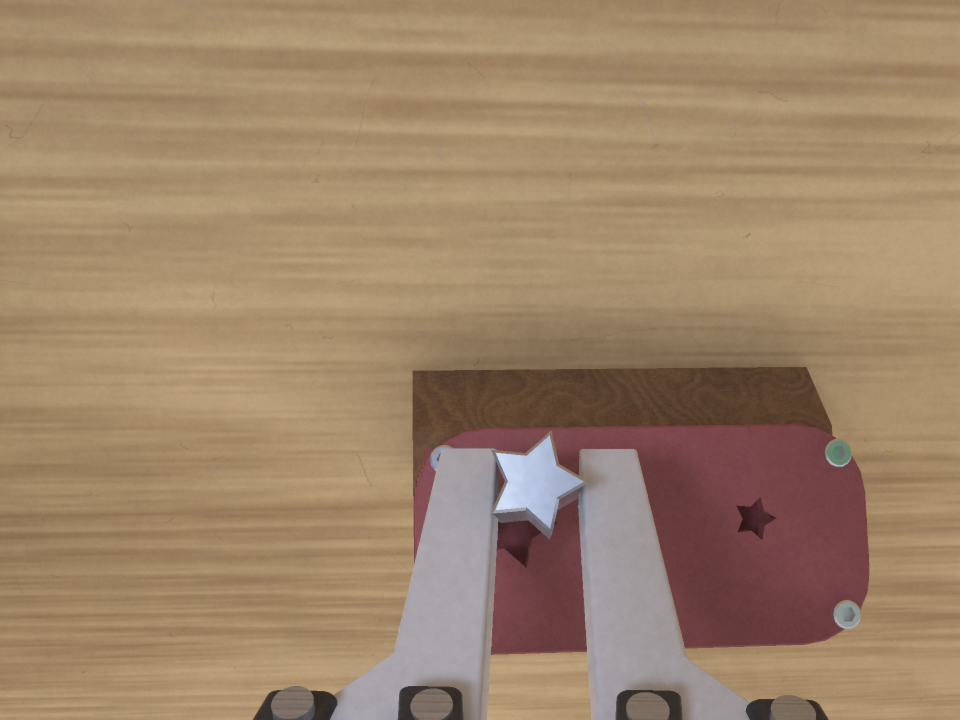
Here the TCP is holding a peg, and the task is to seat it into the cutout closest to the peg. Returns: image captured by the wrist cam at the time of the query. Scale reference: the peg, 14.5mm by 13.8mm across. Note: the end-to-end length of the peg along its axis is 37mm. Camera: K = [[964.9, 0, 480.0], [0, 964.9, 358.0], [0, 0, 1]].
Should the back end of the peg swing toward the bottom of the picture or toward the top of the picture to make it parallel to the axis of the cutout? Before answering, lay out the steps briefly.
Tip at (535,497)
30 mm back along its center line: (535,485)
If it were straight, that would be at (562,505)
The difference has a component of 20.5 px toward the top of the picture
At about 6.88 px/mm, that's 20.5 / 6.88 = 3.0 mm
Its back end leans asin(3.0 / 30) = 6° that way, so its tip points toward the bottom of the picture
=> Down
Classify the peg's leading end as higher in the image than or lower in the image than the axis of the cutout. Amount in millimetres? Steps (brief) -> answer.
Tip at (535,497), cutout at (511,523)
Gap along the axis ≈ 4.5 mm
Pushed straight in, it lands at (532,496)
Its miss has a component of 27.2 px toward the top of the picture
Scale that way ≈ 5.57 px/mm
Offset = 27.2 / 5.57 = 4.9 mm
=> Higher, 4.9 mm
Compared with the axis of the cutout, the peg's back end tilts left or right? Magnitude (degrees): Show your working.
Tip at (535,497)
30 mm back along its center line: (535,485)
If it were straight, that would be at (562,505)
The difference has a component of 26.6 px left
At about 6.77 px/mm, that's 26.6 / 6.77 = 3.9 mm
Its back end leans asin(3.9 / 30) = 7° that way, so its tip points right
=> Left, 7 degrees
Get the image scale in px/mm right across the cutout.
5.5
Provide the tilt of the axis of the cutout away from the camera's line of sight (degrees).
7 degrees
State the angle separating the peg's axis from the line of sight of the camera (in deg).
3 degrees
